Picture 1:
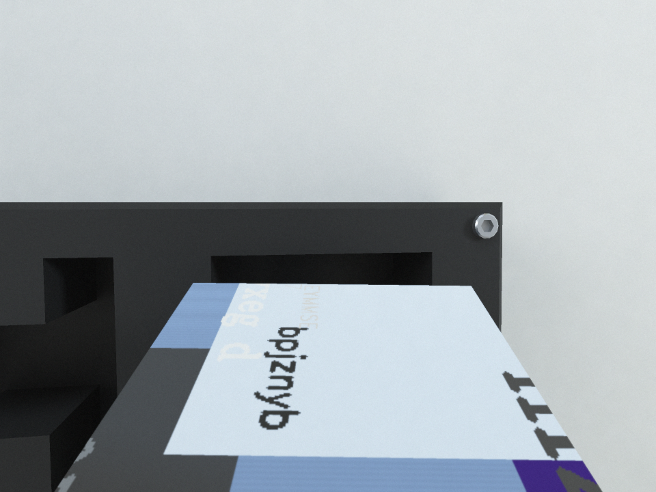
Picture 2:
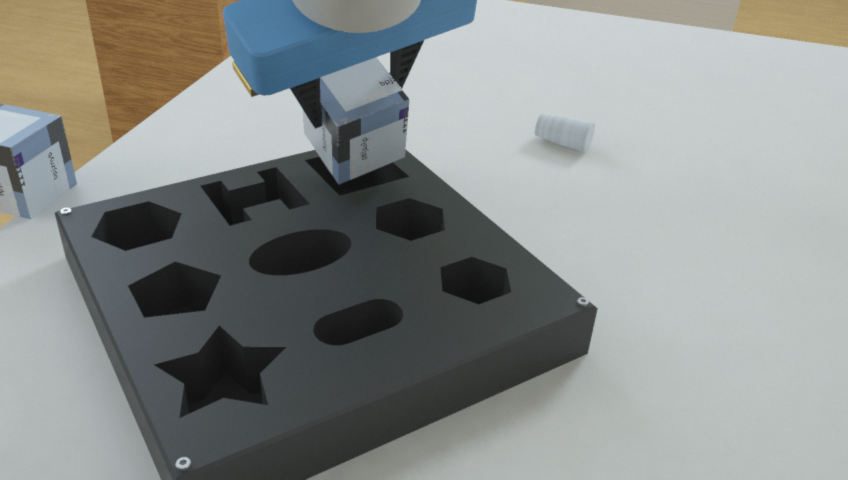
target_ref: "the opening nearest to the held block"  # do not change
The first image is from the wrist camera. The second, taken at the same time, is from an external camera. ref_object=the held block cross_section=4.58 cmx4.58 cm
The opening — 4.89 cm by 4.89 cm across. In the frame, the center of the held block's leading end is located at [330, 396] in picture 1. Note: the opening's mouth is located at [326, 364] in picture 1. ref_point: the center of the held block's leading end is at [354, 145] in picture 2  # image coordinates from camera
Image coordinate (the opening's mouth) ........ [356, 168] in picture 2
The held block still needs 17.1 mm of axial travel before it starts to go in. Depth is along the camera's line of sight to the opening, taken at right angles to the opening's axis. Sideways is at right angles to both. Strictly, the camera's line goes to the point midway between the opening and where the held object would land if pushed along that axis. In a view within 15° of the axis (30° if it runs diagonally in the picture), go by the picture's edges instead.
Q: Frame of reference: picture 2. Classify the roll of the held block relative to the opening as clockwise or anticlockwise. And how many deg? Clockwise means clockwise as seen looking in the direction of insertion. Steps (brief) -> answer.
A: Across its leading end, its midline runs from [321, 158] to [386, 132]
Matched to the opening, that would run from [320, 158] to [386, 132]
So it's rolled about 1° anticlockwise
Answer: anticlockwise, 1°
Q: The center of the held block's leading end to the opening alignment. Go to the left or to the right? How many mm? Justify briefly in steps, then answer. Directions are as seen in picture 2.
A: Leading end at [354, 145], opening at [356, 168]
Gap along the axis ≈ 17.1 mm
Pushed straight in, it lands at [354, 169]
Its miss has a component of 2.2 px to the left
Scale that way ≈ 1.59 px/mm
Offset = 2.2 / 1.59 = 1.4 mm
Answer: right, 1.4 mm
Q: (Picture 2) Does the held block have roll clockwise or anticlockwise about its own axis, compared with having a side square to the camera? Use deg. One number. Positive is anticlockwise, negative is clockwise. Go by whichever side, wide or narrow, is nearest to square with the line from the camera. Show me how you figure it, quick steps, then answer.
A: Across its leading end, its midline runs from [321, 158] to [386, 132]
Square to the camera, that would run from [316, 144] to [391, 145]
So it's rolled about 29° anticlockwise
Answer: 29
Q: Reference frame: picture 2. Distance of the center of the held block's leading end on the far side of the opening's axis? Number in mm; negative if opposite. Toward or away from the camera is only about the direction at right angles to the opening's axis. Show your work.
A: Picture 2: leading end at [354, 145], opening at [356, 168]
Picture 1: leading end at [330, 396], opening at [326, 364]
Let g be the gap along the axis, d the offset away from picture 2's camera, and s the offset to the right in picture 2
s ≈ -1.4 mm
In picture 2 it looks 14.1 mm out along the axis: 0.87 g + 0.5 d = 14.1
In picture 1 it looks -2.0 mm across the axis (right is positive): 0.81 d + 0.59 s = -2.0
Solving: g = 17.0 mm, d = -1.4 mm
Answer: -1.4
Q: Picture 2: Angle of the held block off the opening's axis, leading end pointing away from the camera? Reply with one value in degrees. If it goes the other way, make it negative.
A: 21
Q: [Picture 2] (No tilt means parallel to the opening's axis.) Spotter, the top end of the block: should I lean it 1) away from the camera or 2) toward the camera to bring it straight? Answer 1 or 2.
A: 1
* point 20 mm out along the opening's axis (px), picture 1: [343, 398]
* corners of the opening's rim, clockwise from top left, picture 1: [210, 256], [432, 252], [431, 462], [215, 482]
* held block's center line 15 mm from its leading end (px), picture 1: [329, 462]
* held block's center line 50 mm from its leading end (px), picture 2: [354, 87]
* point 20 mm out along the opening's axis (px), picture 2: [356, 140]
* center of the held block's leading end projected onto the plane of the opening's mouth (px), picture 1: [318, 367]
